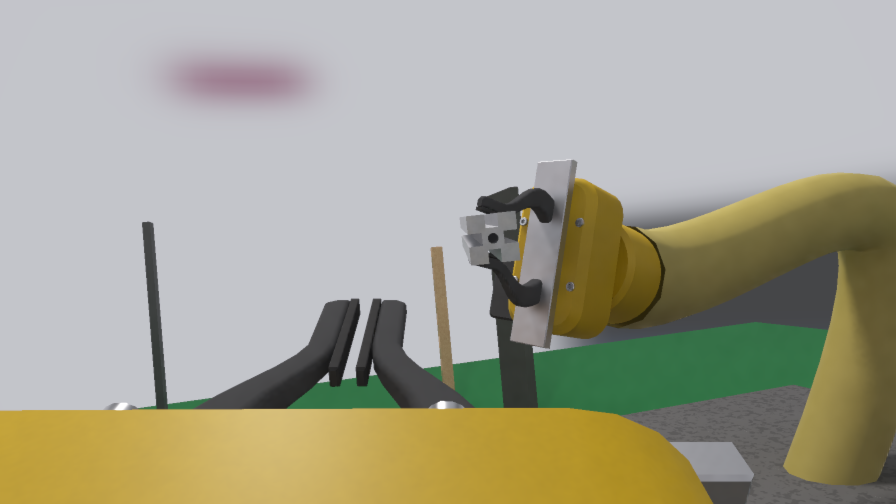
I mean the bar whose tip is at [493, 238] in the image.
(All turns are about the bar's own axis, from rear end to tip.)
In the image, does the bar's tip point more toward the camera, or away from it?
toward

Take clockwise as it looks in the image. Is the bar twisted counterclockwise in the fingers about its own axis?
yes

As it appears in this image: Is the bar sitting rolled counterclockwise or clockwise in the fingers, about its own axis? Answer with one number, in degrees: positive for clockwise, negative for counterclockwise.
-16
